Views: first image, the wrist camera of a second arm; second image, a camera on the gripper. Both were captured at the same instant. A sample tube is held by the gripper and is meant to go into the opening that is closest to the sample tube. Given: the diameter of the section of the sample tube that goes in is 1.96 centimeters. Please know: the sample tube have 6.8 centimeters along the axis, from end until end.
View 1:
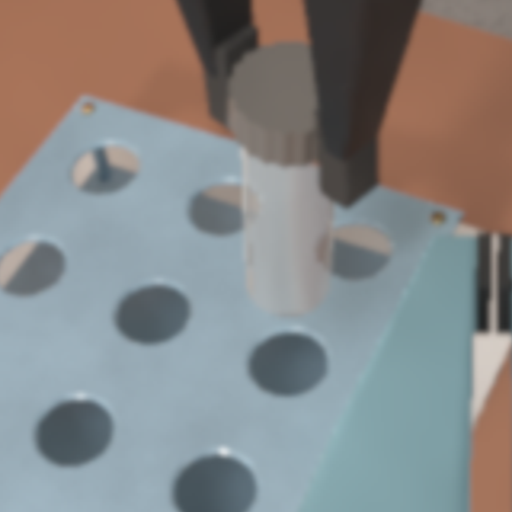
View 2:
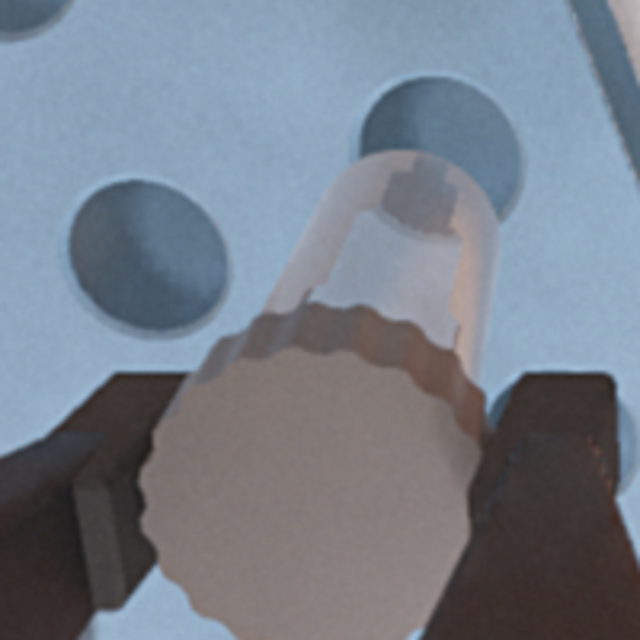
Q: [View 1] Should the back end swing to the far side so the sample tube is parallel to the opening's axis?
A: Yes
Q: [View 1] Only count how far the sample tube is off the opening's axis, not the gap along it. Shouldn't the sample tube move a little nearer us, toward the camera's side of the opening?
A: No
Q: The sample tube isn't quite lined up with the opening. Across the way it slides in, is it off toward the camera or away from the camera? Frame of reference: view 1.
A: toward
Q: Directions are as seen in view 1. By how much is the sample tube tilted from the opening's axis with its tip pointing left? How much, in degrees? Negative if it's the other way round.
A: 4
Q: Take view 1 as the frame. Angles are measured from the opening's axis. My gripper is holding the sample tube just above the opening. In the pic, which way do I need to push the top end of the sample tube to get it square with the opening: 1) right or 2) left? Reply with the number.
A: 2
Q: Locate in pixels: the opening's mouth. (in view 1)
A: (288, 361)
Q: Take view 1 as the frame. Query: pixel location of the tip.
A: (288, 283)
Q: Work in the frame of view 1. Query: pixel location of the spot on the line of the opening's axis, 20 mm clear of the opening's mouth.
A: (282, 314)
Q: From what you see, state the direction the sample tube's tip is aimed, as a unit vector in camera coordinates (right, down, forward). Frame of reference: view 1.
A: [-0.09, 0.56, 0.82]
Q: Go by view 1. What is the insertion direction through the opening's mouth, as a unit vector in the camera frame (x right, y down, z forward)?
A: [0.00, 0.63, 0.78]
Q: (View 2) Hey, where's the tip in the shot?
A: (408, 238)
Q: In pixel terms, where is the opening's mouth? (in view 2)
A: (438, 159)
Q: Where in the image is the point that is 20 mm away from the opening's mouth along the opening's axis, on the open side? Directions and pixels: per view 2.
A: (404, 201)
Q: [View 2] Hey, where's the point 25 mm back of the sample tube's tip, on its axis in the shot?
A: (383, 313)
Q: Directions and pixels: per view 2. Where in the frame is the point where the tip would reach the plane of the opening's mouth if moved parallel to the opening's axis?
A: (467, 158)
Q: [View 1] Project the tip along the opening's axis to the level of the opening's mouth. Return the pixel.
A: (298, 369)
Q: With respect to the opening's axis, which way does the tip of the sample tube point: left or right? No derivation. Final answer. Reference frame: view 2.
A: Left
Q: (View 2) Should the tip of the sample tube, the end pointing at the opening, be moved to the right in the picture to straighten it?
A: Yes
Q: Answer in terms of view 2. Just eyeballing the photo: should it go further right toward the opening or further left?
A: It should go further left.
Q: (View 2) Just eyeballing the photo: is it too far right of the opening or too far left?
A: It's too far right.
